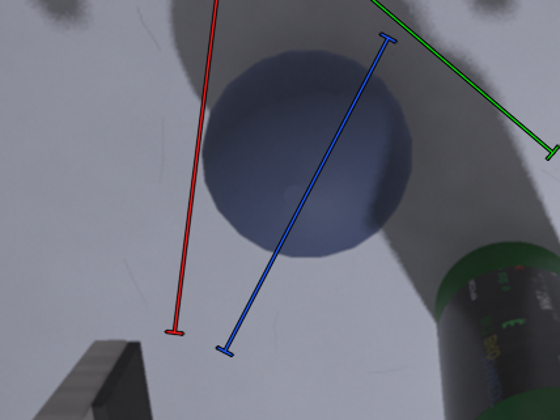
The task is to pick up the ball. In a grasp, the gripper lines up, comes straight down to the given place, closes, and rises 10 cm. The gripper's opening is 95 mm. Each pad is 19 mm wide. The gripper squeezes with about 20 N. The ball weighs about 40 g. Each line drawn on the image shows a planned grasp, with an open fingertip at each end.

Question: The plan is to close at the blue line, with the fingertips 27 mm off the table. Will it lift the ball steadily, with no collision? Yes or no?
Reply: Yes
